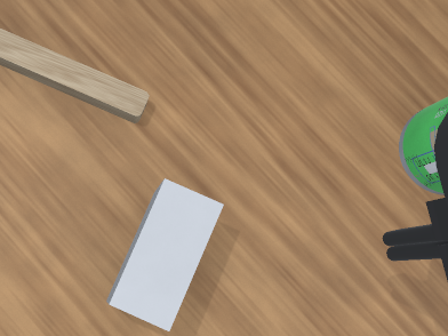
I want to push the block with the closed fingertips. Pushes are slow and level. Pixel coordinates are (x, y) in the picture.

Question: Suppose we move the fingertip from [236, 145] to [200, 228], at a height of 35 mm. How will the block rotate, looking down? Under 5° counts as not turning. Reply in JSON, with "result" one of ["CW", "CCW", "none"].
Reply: {"result": "CW"}

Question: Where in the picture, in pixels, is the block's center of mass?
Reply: [161, 255]

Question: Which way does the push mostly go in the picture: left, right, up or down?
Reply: down
